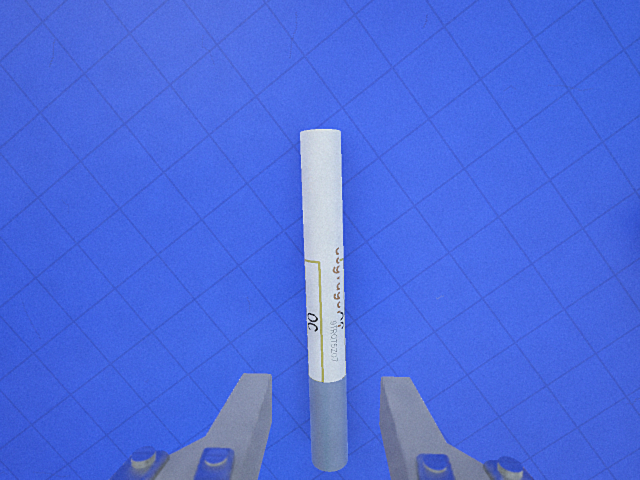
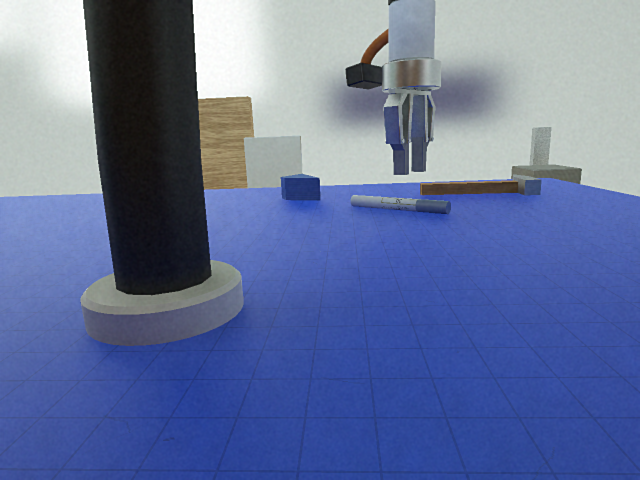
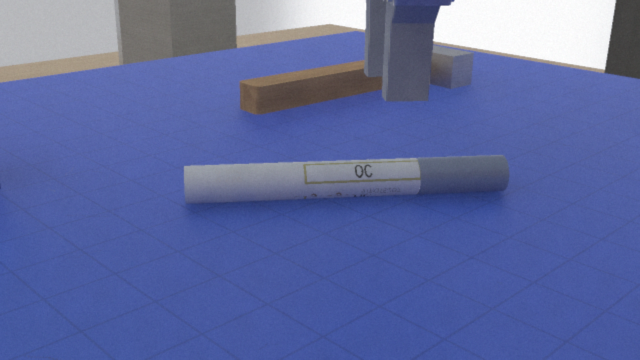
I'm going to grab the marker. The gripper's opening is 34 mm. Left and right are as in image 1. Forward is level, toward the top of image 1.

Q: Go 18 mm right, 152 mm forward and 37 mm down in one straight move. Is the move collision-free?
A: Yes
